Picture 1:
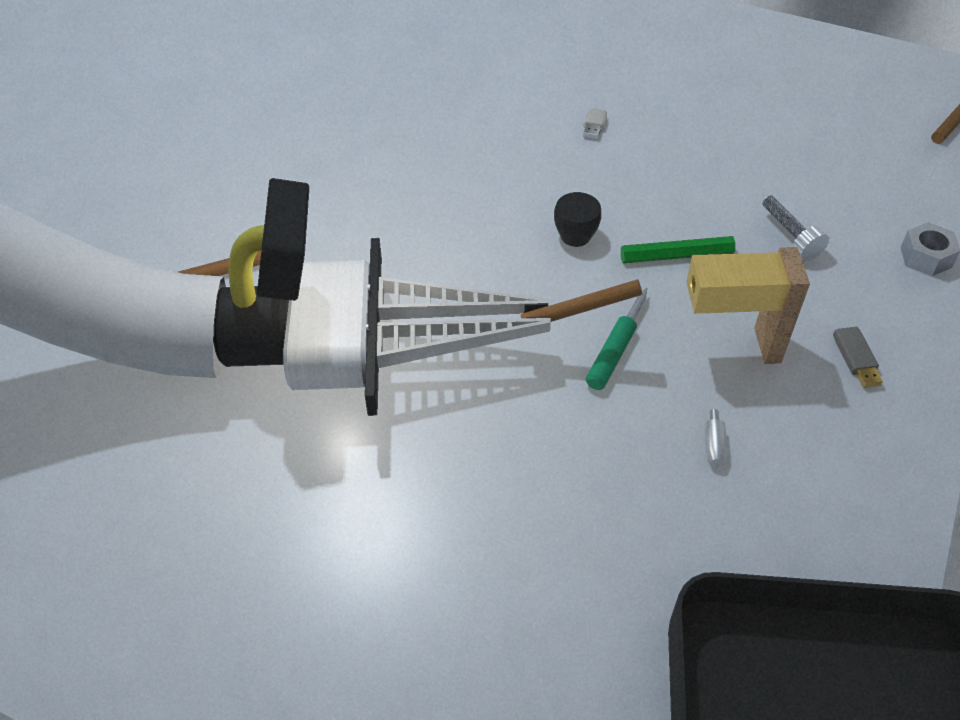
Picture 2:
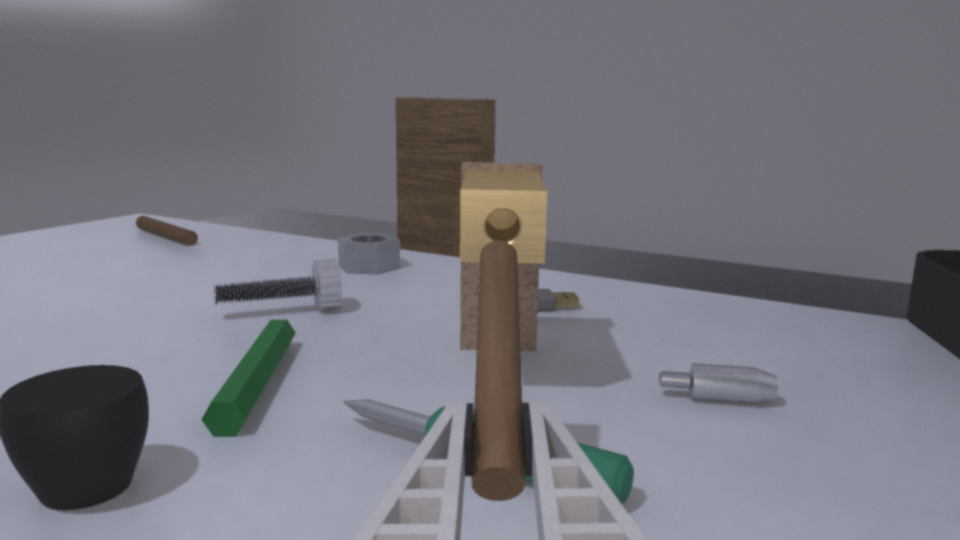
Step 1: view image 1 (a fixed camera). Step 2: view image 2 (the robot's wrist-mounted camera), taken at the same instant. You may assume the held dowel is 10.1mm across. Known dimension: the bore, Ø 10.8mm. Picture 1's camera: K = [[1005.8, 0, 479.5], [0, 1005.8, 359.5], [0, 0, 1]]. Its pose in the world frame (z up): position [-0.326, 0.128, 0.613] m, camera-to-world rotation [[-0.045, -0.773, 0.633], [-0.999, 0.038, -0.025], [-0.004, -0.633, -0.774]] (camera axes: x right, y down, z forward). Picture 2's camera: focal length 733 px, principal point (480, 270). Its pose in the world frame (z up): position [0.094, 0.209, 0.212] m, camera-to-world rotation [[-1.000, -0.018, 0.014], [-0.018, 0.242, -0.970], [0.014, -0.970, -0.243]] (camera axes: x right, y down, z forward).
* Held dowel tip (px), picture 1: (640, 287)
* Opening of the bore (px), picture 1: (693, 284)
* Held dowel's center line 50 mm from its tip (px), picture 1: (562, 310)
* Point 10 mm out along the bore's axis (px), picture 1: (676, 285)
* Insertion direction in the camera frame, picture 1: [1.00, -0.04, 0.03]
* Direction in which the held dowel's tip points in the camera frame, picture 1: [0.93, -0.27, -0.26]
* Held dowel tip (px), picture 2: (498, 256)
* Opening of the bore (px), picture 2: (502, 226)
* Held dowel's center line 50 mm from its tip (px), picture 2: (498, 386)
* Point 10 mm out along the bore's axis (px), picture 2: (503, 233)
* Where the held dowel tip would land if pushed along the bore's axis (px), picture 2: (498, 233)
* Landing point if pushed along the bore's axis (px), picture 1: (692, 285)
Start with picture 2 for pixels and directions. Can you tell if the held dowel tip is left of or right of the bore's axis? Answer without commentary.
Left
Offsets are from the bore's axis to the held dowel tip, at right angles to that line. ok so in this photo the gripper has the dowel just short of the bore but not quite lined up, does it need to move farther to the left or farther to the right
farther to the right
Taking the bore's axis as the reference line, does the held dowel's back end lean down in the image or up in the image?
Down
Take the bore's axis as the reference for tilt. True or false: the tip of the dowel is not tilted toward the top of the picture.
False
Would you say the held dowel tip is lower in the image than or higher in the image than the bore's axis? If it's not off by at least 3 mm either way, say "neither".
neither
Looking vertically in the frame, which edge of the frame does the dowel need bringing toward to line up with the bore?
The top edge
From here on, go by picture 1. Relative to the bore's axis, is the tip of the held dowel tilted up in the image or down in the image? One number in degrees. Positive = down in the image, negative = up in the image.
-14.7
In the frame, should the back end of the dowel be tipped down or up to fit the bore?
up
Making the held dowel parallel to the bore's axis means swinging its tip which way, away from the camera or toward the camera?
Away
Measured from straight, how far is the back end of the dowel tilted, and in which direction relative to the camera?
16.2°, away from the camera
